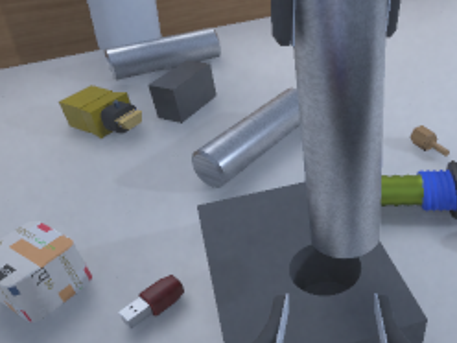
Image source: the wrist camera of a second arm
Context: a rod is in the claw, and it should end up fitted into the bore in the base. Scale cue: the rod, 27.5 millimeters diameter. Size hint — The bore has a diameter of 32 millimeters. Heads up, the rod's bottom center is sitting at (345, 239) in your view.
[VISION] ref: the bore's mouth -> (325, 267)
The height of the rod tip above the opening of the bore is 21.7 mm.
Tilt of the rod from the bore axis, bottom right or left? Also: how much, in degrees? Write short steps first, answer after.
Bottom at (345, 239)
50 mm back along its center line: (341, 122)
If it were straight, that would be at (345, 128)
The difference has a component of 3.1 px left
At about 3.04 px/mm, that's 3.1 / 3.04 = 1.0 mm
Its upper end leans asin(1.0 / 50) = 1° that way, so its bottom points right
Answer: Right, 1°

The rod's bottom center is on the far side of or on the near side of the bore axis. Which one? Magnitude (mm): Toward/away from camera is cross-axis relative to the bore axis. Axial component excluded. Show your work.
Bottom at (345, 239), bore at (325, 267)
Gap along the axis ≈ 21.7 mm
Pushed straight in, it lands at (345, 275)
Its miss has a component of 8.4 px to the near side
Scale that way ≈ 1.71 px/mm
Offset = 8.4 / 1.71 = 4.9 mm
Answer: Near side, 4.9 mm

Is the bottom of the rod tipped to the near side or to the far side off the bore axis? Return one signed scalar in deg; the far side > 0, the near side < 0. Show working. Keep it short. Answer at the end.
Bottom at (345, 239)
50 mm back along its center line: (341, 122)
If it were straight, that would be at (345, 128)
The difference has a component of 5.7 px to the far side
At about 1.55 px/mm, that's 5.7 / 1.55 = 3.7 mm
Its upper end leans asin(3.7 / 50) = 4° that way, so its bottom points to the near side
Answer: -4

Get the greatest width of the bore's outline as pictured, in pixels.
73 px

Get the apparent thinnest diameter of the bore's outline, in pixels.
53 px

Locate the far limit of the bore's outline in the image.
(325, 242)

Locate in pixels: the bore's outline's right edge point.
(361, 266)

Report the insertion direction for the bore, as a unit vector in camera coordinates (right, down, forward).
[0.02, 0.74, 0.68]

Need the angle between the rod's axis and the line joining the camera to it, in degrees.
50°

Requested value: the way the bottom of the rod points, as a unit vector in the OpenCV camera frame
[0.04, 0.78, 0.62]
